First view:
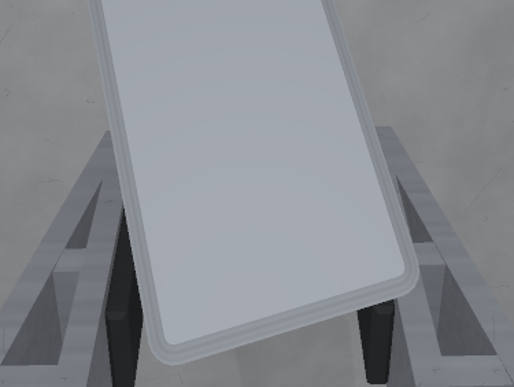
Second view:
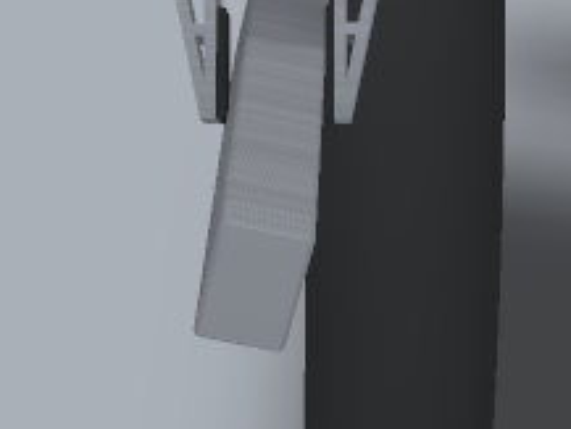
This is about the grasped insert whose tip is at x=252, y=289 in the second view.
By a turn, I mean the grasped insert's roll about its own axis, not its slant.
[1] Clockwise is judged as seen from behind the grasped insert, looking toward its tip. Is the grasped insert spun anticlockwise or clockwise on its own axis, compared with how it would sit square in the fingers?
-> Anticlockwise
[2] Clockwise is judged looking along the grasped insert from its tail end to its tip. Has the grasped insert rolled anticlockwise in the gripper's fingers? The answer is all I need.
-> Yes
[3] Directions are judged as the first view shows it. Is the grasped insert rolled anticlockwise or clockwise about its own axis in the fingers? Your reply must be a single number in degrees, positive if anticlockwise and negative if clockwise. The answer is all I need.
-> 14
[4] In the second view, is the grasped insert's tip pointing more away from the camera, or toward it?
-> Toward
